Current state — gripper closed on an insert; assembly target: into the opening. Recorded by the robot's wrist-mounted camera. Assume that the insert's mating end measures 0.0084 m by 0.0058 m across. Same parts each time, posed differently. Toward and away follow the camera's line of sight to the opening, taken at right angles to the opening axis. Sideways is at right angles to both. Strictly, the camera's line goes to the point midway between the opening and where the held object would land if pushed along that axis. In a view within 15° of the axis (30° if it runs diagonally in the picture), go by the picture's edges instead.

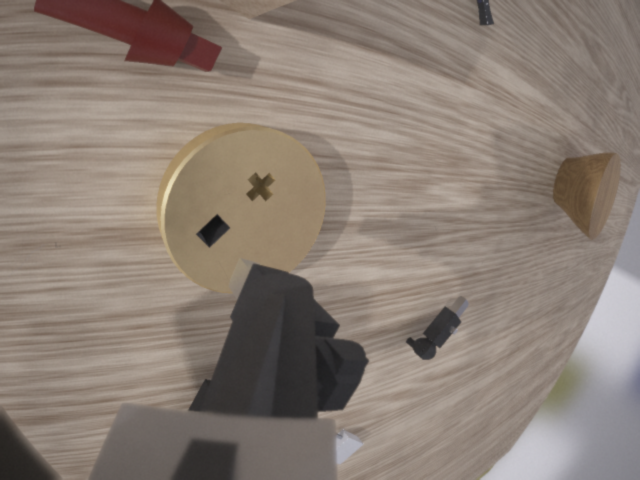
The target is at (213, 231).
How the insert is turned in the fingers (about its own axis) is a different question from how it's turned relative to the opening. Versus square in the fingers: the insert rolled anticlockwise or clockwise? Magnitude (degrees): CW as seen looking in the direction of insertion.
clockwise, 29.9°
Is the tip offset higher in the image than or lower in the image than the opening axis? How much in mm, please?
higher, 0.1 mm
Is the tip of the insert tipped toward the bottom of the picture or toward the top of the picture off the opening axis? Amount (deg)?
0.0°
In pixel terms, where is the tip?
(241, 271)

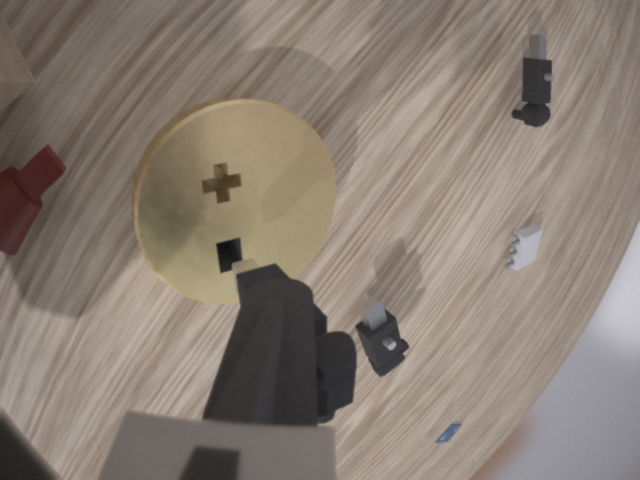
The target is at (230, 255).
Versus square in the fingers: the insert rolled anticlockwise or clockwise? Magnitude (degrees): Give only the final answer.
0.0°
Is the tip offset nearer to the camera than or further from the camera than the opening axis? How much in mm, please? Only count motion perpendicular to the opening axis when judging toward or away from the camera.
0.0 mm
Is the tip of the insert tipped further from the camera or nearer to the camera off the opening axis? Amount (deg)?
0.0°
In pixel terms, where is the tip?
(241, 271)

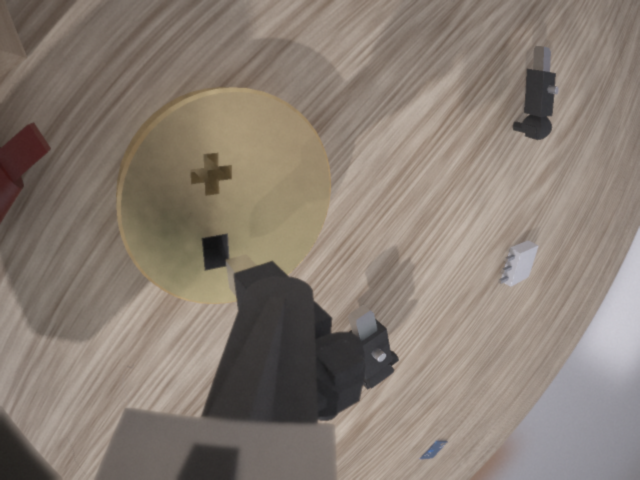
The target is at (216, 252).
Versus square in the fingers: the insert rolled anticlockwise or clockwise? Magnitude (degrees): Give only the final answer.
anticlockwise, 0.2°
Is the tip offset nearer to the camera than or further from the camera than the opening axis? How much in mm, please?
further, 3.0 mm
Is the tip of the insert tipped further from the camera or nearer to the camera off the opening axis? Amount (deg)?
nearer, 5.2°
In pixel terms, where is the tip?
(234, 267)

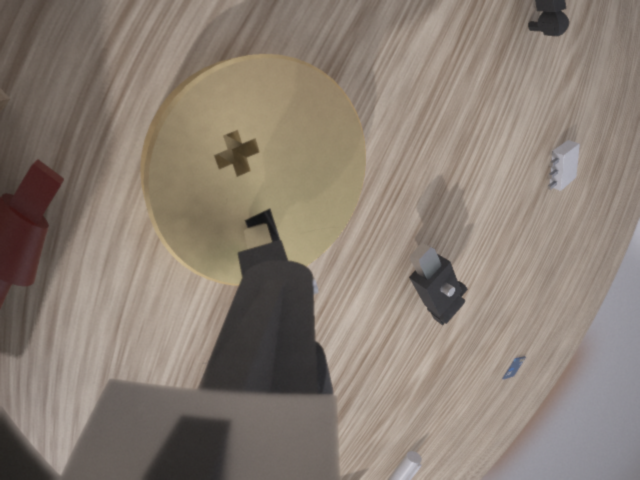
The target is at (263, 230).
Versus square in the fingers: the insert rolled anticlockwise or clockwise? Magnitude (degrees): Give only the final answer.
anticlockwise, 11.2°
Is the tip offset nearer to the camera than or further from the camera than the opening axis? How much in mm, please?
nearer, 0.8 mm
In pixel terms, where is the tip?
(257, 235)

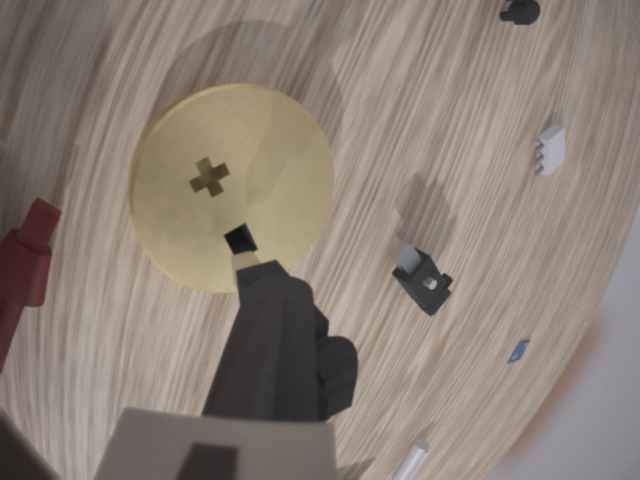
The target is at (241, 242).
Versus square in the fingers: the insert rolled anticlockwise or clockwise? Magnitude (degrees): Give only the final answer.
0.0°
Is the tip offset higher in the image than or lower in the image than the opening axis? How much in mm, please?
lower, 0.9 mm
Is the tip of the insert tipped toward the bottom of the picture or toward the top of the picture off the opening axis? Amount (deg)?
up, 6.1°
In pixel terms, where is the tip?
(240, 264)

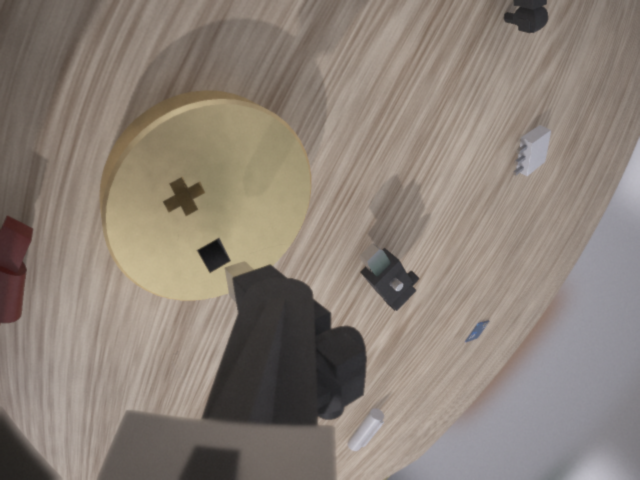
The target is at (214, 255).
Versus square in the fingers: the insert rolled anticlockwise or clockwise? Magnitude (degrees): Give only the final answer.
anticlockwise, 0.5°
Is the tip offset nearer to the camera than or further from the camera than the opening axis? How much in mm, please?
nearer, 0.8 mm
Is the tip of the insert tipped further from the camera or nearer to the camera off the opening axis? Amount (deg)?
further, 8.3°
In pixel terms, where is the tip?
(234, 275)

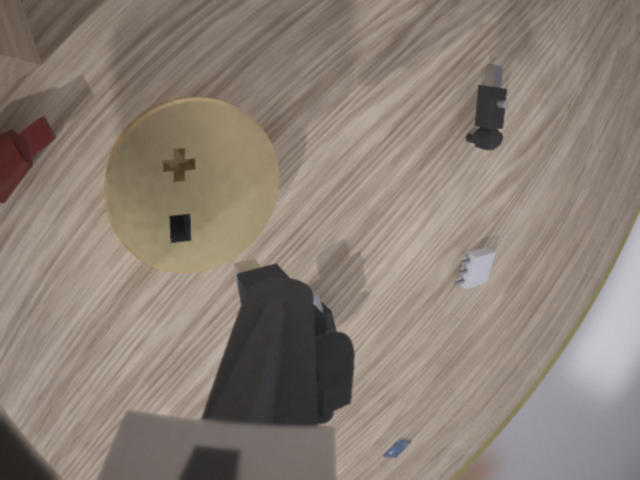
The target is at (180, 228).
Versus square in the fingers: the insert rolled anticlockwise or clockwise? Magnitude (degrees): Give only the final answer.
0.0°
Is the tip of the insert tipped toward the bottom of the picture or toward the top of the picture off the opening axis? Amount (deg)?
down, 0.4°
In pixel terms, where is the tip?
(243, 271)

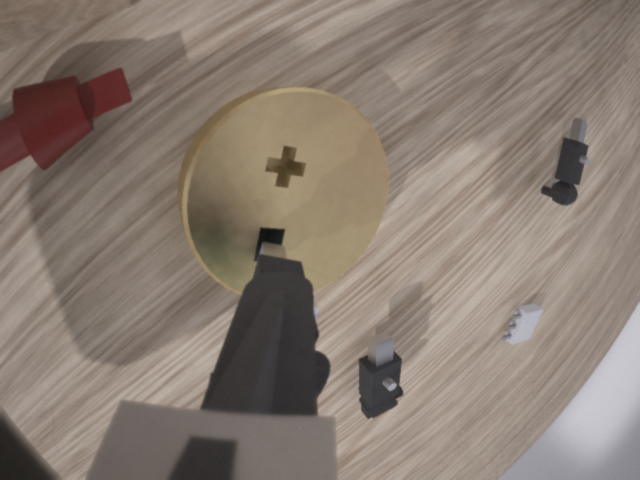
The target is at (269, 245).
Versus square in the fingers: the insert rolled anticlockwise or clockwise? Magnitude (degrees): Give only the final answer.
clockwise, 18.4°
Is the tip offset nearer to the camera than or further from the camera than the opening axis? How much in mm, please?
further, 0.2 mm
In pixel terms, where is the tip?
(269, 253)
